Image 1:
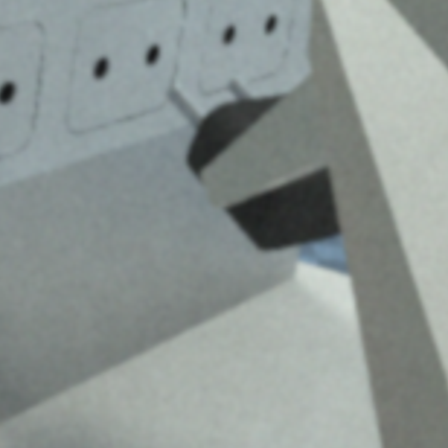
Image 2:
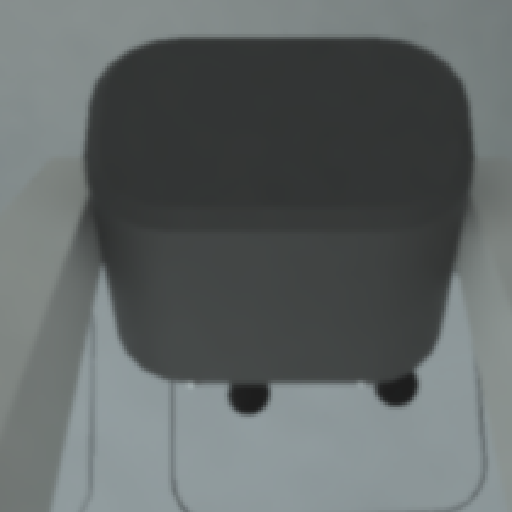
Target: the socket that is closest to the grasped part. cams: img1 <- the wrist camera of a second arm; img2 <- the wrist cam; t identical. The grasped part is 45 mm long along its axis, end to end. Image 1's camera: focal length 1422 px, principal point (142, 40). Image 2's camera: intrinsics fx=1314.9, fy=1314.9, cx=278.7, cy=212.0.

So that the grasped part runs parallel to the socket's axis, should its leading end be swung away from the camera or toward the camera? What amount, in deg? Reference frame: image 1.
toward, 3°
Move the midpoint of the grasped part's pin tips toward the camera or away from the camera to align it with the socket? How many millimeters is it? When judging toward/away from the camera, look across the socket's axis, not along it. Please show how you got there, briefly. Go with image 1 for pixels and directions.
Image 1: leading end at (204, 85), socket at (127, 61)
Image 2: leading end at (279, 370), socket at (321, 389)
Let g be the gap along the axis, d the offset away from image 1's camera, and s the offset downward in image 1
s ≈ -1.8 mm
In image 1 it looks 18.6 mm out along the axis: 0.81 g + 0.59 d = 18.6
In image 2 it looks 4.8 mm out along the axis: 0.22 g + 0.9 d + 0.38 s = 4.8
Solving: g = 22.5 mm, d = 0.6 mm
=> toward, 0.6 mm
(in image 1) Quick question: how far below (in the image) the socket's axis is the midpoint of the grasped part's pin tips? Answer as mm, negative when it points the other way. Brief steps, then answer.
Leading end at (204, 85), socket at (127, 61)
Gap along the axis ≈ 22.7 mm
Pushed straight in, it lands at (131, 55)
Its miss has a component of 7.6 px up in the image
Scale that way ≈ 4.12 px/mm
Offset = 7.6 / 4.12 = 1.8 mm
=> -1.8
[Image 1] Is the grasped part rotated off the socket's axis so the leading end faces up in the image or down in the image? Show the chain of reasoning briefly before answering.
Leading end at (204, 85)
30 mm back along its center line: (280, 169)
If it were straight, that would be at (309, 130)
The difference has a component of 47.3 px down in the image
At about 4.53 px/mm, that's 47.3 / 4.53 = 10.4 mm
Its rear end leans asin(10.4 / 30) = 20° that way, so its leading end points up in the image
=> up
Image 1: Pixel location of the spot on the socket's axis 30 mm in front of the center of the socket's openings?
(224, 103)
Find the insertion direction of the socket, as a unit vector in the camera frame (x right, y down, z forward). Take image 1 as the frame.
[-0.75, -0.31, 0.59]
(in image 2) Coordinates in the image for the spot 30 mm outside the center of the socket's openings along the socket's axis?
(276, 344)
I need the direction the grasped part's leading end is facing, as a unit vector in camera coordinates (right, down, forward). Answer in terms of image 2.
[0.00, 0.57, 0.82]
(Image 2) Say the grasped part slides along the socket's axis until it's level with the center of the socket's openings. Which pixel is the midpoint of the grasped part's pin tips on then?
(313, 401)
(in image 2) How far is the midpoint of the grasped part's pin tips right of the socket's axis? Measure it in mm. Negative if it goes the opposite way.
-1.2
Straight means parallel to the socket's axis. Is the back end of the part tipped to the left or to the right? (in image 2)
right
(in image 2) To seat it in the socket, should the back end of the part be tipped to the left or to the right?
left
